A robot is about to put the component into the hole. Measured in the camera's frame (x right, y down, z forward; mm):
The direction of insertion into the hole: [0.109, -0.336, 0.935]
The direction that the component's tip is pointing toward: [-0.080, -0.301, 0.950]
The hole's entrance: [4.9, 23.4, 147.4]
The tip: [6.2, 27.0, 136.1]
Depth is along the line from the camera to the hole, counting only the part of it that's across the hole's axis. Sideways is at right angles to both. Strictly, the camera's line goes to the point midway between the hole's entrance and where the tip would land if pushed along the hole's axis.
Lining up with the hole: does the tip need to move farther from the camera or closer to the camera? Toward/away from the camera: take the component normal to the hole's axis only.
Farther
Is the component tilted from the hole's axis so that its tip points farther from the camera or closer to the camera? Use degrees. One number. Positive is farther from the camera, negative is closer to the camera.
3
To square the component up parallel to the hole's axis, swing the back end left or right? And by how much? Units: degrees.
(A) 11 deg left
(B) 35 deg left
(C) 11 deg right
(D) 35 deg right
A
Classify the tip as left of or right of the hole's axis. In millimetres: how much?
Right, 2 mm
